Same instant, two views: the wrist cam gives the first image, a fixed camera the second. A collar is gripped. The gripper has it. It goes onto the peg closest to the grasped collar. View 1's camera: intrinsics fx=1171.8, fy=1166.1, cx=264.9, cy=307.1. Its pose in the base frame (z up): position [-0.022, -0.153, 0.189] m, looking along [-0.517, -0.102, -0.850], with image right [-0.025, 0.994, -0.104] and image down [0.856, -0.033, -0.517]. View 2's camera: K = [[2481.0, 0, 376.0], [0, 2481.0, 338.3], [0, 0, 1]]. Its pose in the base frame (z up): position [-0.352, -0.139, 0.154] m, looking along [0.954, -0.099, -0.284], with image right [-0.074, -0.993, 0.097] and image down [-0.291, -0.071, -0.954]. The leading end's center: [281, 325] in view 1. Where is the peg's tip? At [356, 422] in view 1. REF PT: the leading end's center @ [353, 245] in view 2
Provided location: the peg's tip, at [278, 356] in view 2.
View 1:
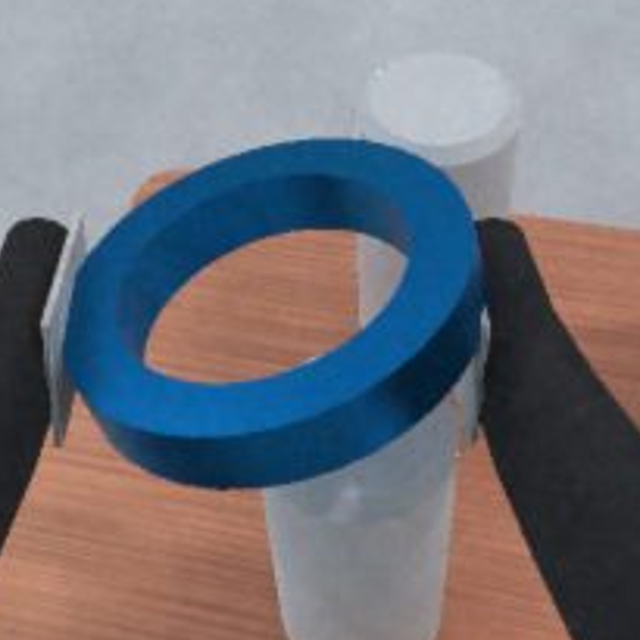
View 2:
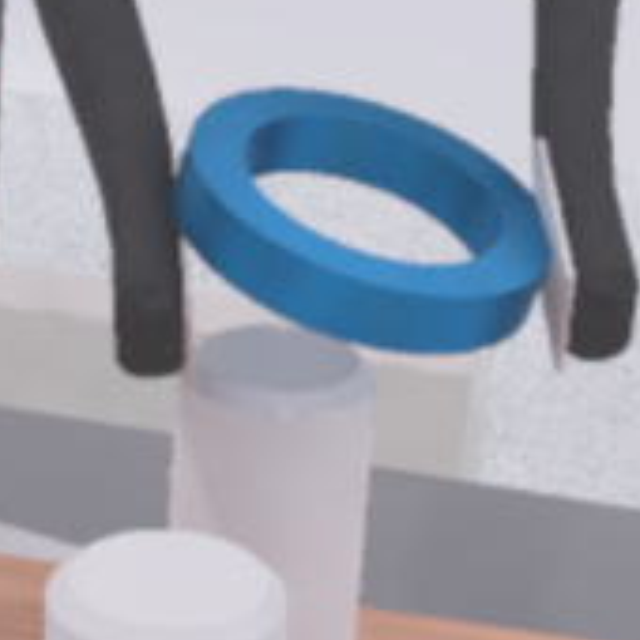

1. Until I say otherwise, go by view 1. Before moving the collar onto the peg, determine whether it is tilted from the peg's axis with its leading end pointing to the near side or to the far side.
Near side

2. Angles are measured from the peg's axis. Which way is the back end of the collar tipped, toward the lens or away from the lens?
Away from the lens

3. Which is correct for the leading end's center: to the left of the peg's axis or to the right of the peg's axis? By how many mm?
7.2 mm left

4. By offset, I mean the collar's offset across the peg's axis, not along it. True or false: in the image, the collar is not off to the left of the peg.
False

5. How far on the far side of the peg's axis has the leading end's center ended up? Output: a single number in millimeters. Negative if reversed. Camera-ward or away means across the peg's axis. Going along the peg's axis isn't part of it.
2.8

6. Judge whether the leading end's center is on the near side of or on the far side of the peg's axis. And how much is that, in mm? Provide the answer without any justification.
2.8 mm to the far side

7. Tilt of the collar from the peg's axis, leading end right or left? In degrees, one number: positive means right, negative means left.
12
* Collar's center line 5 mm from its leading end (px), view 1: [267, 290]
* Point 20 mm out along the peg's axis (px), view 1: [353, 313]
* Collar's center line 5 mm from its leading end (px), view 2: [366, 208]
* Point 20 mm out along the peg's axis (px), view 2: [289, 194]
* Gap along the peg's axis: 15.1 mm
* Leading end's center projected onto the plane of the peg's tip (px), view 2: [343, 368]
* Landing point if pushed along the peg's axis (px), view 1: [290, 405]

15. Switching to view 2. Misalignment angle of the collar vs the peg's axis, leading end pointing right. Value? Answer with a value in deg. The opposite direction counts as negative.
-13

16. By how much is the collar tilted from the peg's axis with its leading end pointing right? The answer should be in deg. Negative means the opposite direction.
-13
